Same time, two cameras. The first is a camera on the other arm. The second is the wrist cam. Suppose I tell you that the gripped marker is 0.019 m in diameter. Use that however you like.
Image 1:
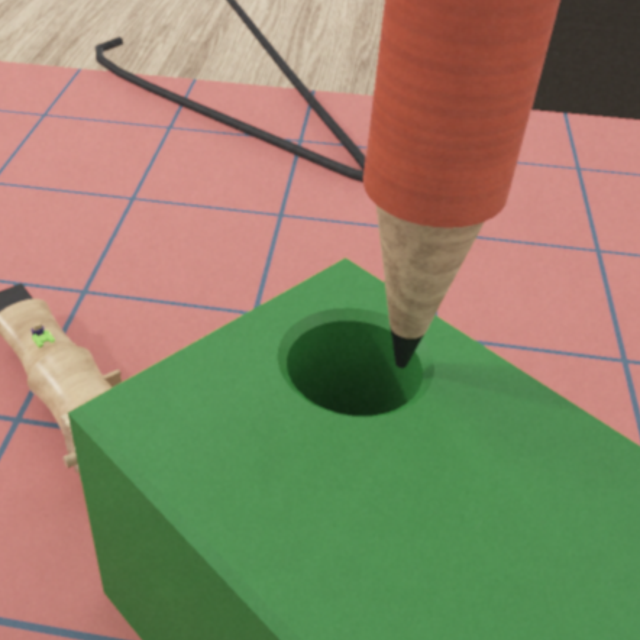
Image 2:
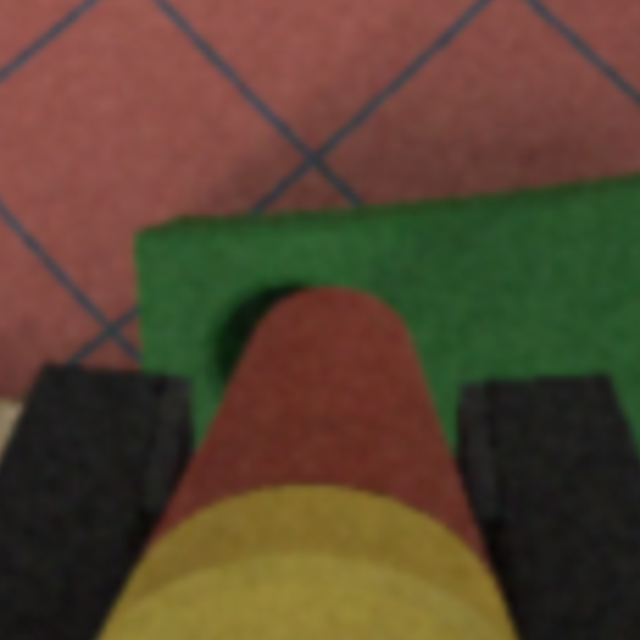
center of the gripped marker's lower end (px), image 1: [401, 364]
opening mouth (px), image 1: [355, 358]
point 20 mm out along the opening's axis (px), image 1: [369, 259]
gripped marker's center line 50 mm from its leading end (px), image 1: [457, 66]
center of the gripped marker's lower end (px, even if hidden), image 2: [334, 325]
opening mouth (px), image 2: [295, 359]
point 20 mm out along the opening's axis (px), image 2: [289, 381]
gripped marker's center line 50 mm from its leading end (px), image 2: [330, 386]
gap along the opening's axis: 0.2 mm
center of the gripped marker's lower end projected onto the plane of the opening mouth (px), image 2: [334, 325]
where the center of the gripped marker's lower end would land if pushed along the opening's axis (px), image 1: [401, 364]

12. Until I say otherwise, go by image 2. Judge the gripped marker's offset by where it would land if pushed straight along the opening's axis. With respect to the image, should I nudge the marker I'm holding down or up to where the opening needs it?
down

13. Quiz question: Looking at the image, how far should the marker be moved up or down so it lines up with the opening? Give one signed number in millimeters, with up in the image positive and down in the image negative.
-5.1 mm

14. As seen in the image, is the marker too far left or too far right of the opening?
Too far right

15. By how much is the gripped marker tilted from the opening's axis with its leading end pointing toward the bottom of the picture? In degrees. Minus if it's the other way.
-1

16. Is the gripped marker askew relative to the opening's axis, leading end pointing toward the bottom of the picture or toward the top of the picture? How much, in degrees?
up, 1 degree
